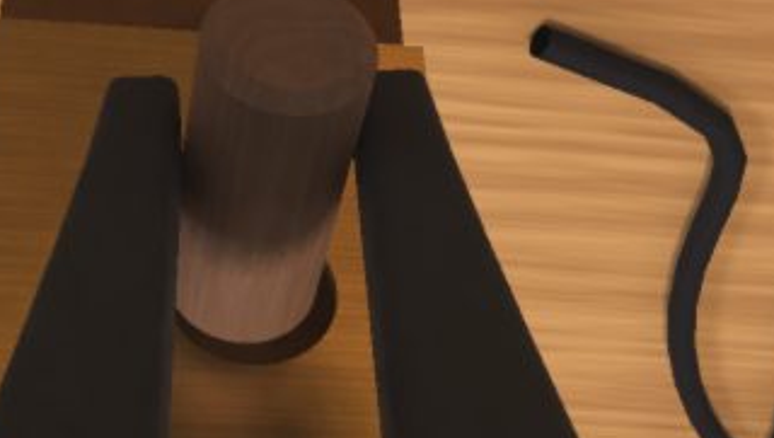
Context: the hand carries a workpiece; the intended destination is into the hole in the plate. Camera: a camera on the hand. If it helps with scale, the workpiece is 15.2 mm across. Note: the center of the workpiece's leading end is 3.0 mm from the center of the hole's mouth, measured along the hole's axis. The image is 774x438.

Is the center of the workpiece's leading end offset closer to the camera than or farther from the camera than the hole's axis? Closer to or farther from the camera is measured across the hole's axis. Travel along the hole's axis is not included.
Closer

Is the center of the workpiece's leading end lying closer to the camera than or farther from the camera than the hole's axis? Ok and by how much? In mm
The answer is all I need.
2.0 mm closer

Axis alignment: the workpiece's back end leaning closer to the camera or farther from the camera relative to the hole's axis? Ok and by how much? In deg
0°

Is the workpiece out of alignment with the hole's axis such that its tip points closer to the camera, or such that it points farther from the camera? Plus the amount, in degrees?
0°

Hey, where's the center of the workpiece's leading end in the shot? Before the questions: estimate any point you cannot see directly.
x=239, y=286

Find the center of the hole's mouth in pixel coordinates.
x=250, y=289

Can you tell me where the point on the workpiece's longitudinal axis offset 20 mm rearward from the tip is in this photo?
x=264, y=166

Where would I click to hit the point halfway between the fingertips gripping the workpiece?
x=267, y=117

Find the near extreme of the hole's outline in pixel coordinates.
x=235, y=362

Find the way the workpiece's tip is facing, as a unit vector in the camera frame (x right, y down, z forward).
[-0.11, 0.62, 0.78]

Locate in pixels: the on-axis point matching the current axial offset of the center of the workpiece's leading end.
x=254, y=273

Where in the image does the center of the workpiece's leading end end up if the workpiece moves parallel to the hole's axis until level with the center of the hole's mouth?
x=236, y=302
